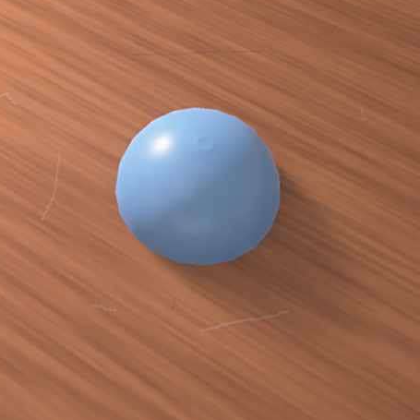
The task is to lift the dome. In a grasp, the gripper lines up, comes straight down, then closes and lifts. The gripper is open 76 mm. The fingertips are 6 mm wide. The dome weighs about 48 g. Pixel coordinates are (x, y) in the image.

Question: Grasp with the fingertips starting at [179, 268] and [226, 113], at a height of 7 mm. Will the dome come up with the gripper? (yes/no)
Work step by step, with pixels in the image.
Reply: Way in: clear.
The fingers overlap it by 26 mm from their tips.
Width at the pads: 65 mm
Once gripped, the pads press on it about 15° from head-on.
Weight: about 48 g
Center of mass: [200, 173], 3 mm horizontally from the middle of where it's gripped
The pads can hold that.
Answer: yes
